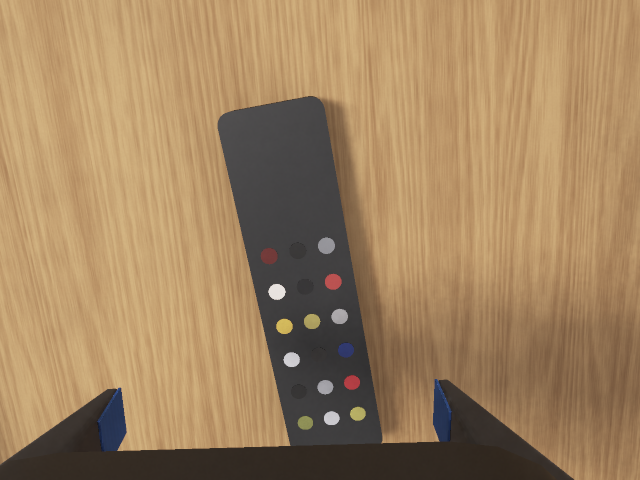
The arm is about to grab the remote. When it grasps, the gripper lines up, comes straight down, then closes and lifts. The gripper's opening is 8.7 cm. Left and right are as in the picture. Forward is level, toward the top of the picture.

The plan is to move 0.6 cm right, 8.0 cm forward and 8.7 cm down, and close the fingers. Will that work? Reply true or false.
true

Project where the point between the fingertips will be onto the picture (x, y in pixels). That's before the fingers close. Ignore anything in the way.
(301, 103)
